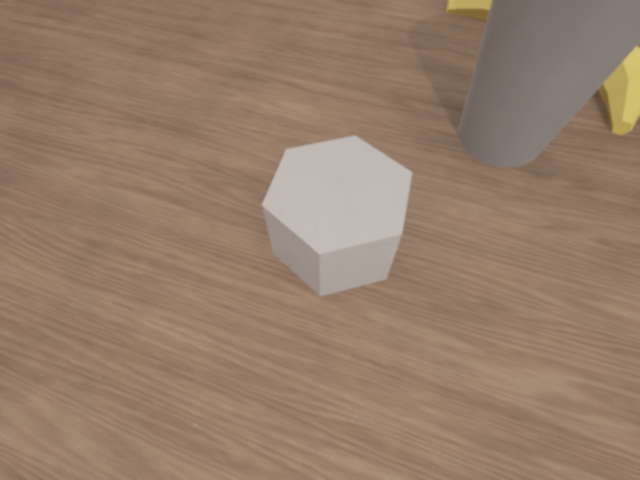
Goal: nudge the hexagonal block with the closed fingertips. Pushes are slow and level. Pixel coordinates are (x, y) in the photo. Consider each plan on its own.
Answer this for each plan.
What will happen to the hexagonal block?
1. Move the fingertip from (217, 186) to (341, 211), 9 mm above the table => It slides, and turns clockwise by about 20° (seen from above).
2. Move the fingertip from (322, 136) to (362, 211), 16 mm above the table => It slides, and turns clockwise by about 25° (seen from above).
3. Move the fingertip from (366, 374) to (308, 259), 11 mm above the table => It slides, and turns clockwise by about 25° (seen from above).
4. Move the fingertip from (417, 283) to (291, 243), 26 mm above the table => It slides, and turns clockwise by about 50° (seen from above).
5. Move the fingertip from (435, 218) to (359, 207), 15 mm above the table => It slides, and turns counterclockwise by about 30° (seen from above).
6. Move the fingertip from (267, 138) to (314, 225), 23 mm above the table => It slides, and turns counterclockwise by about 30° (seen from above).
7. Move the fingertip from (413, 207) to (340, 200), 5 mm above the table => It slides, and turns counterclockwise by about 30° (seen from above).
